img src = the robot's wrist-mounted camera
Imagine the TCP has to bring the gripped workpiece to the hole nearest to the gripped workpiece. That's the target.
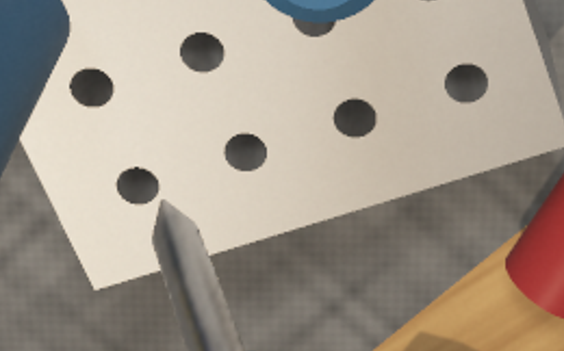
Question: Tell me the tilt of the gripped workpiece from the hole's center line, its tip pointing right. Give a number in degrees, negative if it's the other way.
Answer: -17
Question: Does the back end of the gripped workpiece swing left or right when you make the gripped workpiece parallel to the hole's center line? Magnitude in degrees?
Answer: left, 17°
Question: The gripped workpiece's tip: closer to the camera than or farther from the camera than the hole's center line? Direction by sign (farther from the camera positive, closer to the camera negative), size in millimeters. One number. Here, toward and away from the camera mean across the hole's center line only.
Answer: 0.9
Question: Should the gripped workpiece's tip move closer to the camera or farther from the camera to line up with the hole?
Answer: closer
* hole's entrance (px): [202, 52]
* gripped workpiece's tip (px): [163, 202]
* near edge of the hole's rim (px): [207, 33]
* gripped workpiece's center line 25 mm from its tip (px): [208, 329]
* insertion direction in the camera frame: [-0.01, -0.37, 0.93]
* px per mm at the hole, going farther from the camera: 6.8
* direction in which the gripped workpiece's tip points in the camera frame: [-0.32, -0.36, 0.88]
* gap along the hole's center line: 37.8 mm
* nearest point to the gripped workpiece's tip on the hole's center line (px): [161, 194]
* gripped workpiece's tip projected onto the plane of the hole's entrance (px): [203, 58]
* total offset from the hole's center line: 1.0 mm
